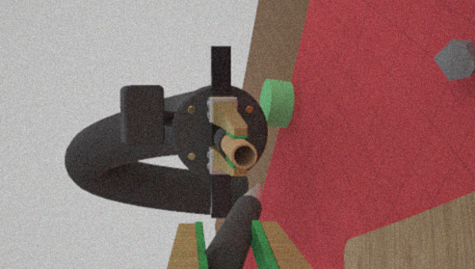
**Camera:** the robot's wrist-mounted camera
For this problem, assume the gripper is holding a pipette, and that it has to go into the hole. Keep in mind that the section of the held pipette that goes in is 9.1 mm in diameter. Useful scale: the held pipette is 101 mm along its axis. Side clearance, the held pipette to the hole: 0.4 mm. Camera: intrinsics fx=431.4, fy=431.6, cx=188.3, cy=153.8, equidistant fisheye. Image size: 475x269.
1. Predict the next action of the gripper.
Tilt the pipette's back end 15.2° right, pivoting on its tip. Shift the pipette 5.6 mm left and 12.0 mm up in the image. Then guide it straight in.
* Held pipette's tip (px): (258, 185)
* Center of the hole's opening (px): (244, 156)
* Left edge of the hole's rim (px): (233, 156)
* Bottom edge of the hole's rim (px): (244, 166)
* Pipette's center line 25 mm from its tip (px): (253, 196)
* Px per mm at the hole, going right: 2.1
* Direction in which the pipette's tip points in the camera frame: [0.24, -0.11, 0.97]
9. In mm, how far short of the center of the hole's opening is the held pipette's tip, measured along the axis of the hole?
Hard to tell from nearly end-on: about 0 to 18 mm. A side view would settle it.
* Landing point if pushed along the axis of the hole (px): (255, 181)
